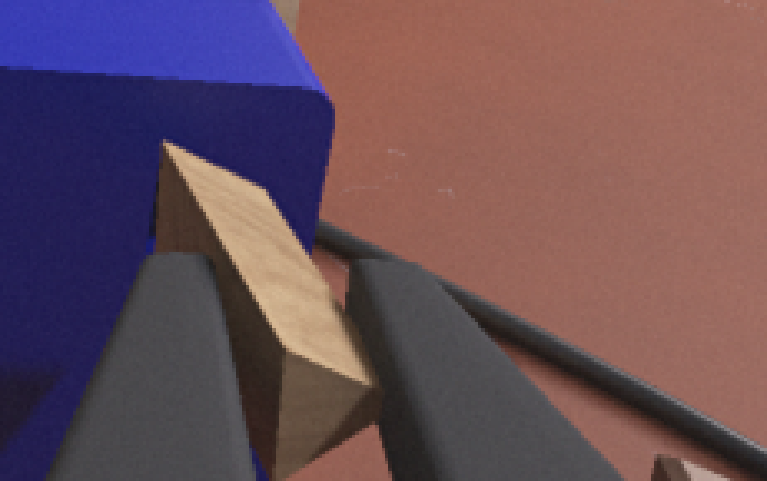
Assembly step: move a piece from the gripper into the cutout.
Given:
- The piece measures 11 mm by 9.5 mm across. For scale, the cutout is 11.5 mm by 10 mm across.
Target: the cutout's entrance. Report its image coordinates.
(189, 200)
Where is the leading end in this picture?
(193, 195)
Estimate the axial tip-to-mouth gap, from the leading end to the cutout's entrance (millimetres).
6.9
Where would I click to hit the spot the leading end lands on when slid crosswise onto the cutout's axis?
(205, 242)
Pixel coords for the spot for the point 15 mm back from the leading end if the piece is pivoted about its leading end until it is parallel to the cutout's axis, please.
(233, 298)
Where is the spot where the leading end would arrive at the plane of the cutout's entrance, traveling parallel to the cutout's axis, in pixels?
(178, 155)
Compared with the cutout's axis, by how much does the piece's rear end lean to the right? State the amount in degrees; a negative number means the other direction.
+6
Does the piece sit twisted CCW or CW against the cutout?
It sits twisted 5° CCW.
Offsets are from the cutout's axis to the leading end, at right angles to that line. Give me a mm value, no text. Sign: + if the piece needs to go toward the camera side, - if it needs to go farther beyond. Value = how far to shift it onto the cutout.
-4.8
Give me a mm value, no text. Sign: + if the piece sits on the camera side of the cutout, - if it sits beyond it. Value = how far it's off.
4.8
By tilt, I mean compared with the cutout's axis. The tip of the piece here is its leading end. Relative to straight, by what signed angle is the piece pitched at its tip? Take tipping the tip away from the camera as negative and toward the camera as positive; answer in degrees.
+3°
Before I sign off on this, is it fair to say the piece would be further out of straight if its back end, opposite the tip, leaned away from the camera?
Yes
